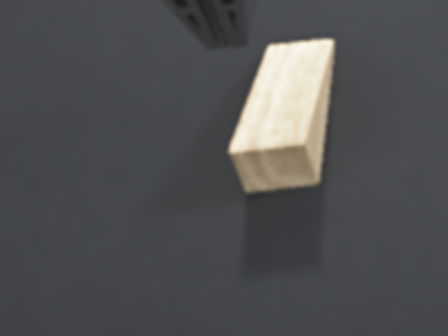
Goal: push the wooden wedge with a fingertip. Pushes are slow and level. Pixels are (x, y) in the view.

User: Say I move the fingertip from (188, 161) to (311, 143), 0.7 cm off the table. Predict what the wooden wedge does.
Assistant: It slides, and turns counterclockwise by about 40° (seen from above).
